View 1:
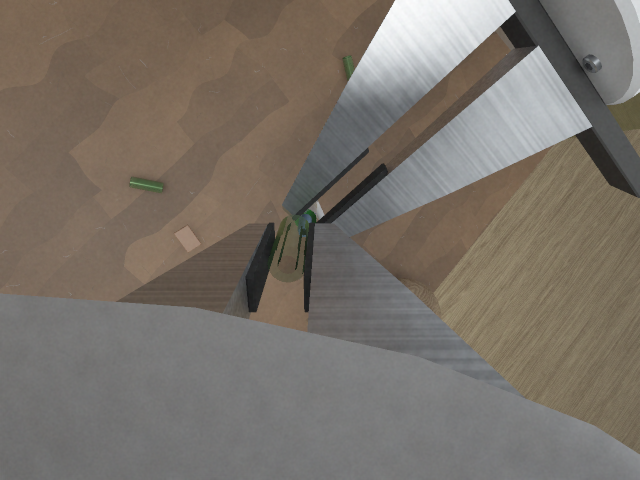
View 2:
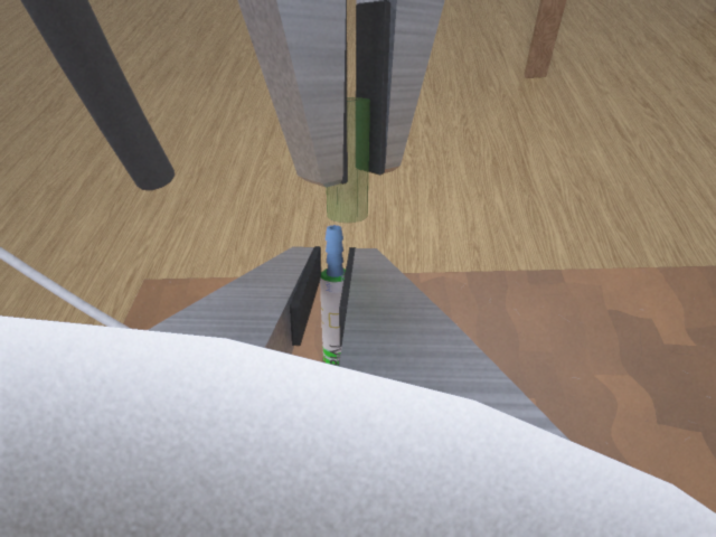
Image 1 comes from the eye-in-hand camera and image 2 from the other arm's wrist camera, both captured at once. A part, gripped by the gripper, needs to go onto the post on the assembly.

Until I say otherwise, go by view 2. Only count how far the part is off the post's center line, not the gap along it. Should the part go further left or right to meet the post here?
left
